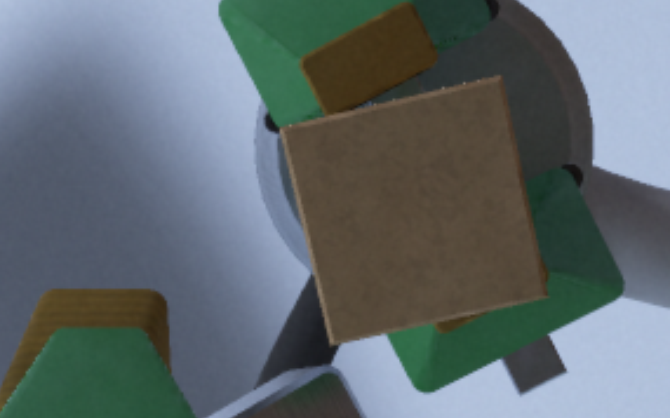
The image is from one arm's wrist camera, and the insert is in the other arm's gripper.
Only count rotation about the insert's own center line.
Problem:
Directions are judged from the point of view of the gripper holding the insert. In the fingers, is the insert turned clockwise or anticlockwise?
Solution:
Anticlockwise
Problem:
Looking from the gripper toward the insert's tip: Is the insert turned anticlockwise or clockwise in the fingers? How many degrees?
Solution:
Anticlockwise, 14.7 deg
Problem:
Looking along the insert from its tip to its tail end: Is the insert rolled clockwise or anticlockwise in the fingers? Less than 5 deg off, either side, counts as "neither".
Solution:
Clockwise
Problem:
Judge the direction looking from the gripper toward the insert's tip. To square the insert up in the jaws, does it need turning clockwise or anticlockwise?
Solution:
Clockwise
